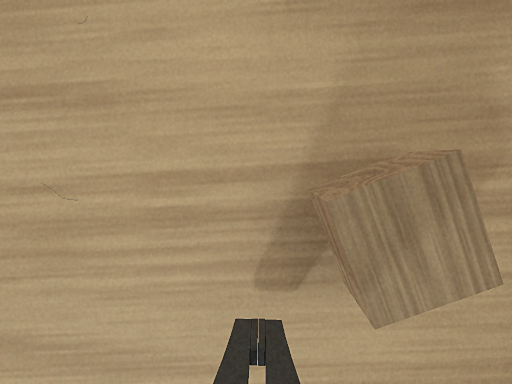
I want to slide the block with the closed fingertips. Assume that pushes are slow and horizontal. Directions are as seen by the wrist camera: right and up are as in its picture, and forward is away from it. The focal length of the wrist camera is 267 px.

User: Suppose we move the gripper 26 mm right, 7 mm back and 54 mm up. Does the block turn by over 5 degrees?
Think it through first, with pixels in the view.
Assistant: The push goes from (258, 325) to (338, 173).
In the view, it goes mostly up.
The center of mass is at (390, 229). Projected to the push's height, it's at (383, 225).
The push's line passes left of the center of mass.
Pushing up, left of the center of mass, turns it clockwise.
Answer: Yes

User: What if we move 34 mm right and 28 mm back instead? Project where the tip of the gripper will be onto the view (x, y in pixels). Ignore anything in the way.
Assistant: (392, 380)

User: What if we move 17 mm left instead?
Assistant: (211, 325)

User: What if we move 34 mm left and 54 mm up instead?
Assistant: (162, 172)
